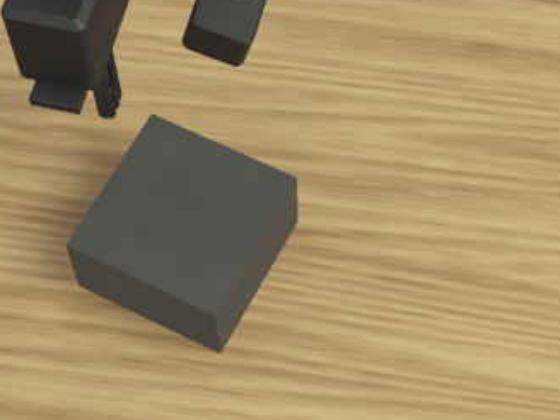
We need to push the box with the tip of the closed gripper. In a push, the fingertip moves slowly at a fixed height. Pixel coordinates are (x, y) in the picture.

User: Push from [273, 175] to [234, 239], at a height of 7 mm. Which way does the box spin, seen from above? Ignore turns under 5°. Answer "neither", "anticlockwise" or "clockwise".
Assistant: clockwise
